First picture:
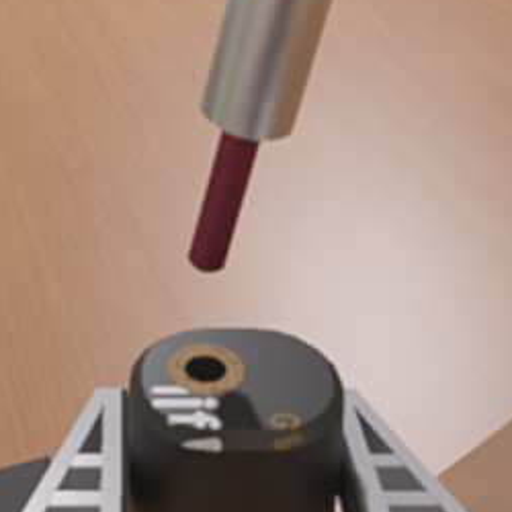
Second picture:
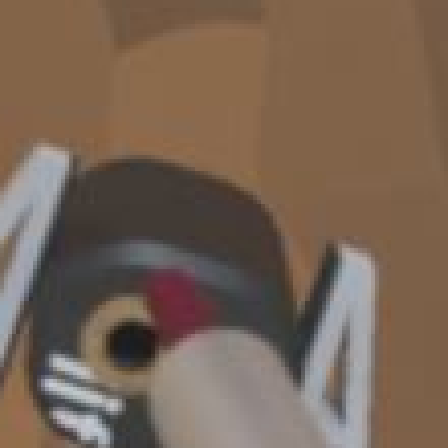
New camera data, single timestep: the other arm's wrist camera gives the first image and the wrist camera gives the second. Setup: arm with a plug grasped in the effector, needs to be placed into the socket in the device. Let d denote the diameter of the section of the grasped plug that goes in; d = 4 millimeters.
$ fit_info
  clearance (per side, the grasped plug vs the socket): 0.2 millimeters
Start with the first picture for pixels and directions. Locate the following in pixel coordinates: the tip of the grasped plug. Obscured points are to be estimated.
x=205, y=265
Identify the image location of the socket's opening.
x=205, y=369
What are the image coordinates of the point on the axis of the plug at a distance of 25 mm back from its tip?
x=264, y=51
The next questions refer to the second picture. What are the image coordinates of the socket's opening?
x=131, y=345
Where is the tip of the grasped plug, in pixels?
x=167, y=290
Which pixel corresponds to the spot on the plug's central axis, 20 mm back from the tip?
x=225, y=408
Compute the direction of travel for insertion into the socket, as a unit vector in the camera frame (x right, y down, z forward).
[0.01, -0.16, 0.99]
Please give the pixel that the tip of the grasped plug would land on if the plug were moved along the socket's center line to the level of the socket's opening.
x=166, y=259
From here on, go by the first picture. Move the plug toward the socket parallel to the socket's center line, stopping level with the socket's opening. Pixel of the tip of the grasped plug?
x=203, y=324
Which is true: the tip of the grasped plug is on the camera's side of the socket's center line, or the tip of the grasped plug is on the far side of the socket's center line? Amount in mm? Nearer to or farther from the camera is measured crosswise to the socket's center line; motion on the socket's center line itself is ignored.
far side, 7.3 mm
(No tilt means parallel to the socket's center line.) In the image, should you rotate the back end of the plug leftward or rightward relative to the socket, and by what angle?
Leftward, 11°
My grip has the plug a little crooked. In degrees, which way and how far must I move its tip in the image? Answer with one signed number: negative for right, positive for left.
-11°
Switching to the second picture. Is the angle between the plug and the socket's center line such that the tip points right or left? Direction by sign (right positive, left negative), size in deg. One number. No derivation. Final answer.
-10
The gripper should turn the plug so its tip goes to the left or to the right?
So the tip goes to the right.
